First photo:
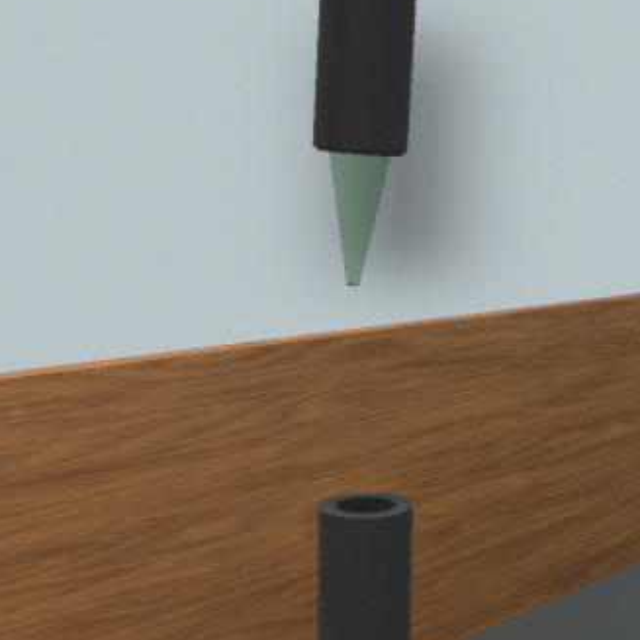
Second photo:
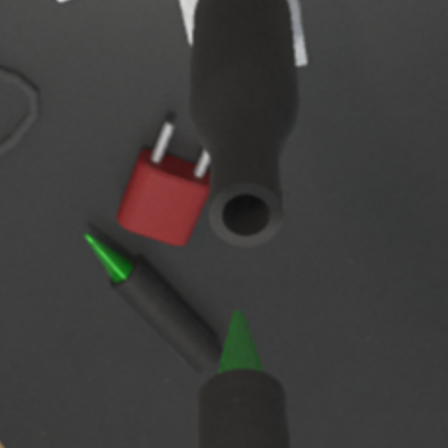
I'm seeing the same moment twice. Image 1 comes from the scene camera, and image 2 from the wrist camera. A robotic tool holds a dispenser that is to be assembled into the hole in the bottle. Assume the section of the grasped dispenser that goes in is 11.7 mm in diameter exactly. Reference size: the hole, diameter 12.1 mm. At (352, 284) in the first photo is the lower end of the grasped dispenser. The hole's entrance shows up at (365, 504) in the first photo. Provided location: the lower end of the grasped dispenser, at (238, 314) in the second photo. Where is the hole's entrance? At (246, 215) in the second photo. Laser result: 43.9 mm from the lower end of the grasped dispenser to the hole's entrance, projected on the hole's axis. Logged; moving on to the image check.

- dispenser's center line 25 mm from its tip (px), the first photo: (359, 156)
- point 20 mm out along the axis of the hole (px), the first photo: (366, 406)
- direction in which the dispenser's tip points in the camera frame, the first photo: [-0.08, 0.99, 0.15]
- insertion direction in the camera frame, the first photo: [-0.03, 0.99, 0.11]
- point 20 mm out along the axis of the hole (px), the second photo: (246, 261)
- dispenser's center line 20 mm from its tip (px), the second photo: (240, 377)
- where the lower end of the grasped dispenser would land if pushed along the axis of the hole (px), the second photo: (237, 206)
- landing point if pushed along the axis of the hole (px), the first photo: (350, 503)

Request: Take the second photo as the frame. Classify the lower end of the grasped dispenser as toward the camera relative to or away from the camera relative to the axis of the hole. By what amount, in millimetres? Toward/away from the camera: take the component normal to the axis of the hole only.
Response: 2.5 mm toward

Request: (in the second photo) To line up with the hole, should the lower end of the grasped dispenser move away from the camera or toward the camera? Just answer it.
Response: away

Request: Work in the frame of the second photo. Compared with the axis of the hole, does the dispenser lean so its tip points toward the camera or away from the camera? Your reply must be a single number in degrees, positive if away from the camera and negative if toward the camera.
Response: -3

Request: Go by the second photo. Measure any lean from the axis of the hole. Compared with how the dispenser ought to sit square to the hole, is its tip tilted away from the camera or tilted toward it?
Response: Toward it
